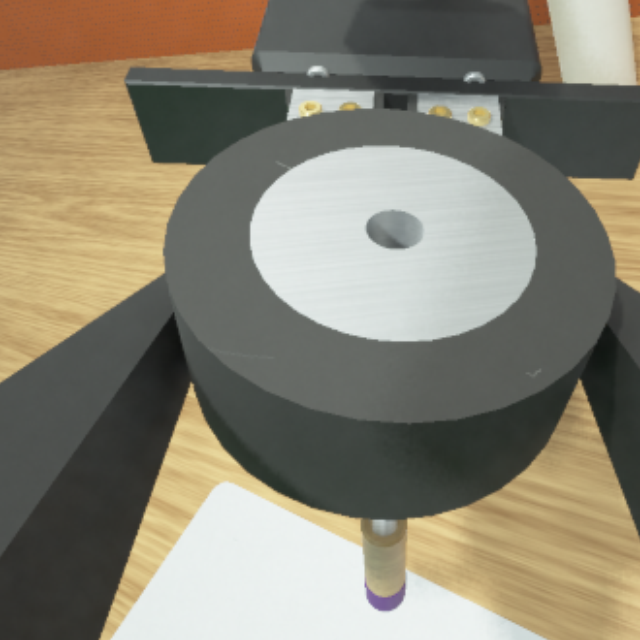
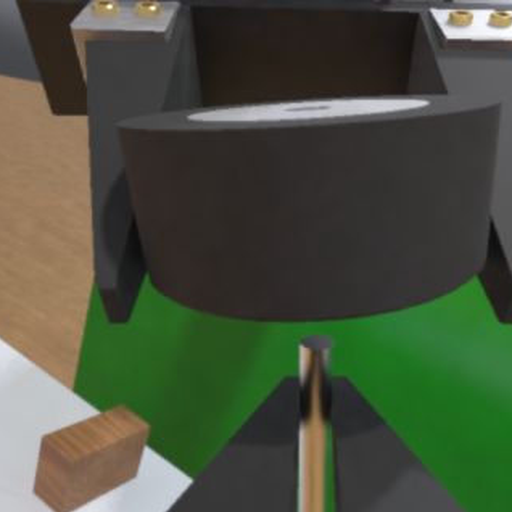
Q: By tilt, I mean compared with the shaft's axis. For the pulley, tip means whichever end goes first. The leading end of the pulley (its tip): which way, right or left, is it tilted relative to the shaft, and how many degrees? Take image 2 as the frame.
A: Right, 4°
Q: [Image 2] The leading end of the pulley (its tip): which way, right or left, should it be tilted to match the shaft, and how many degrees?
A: Left, 4°
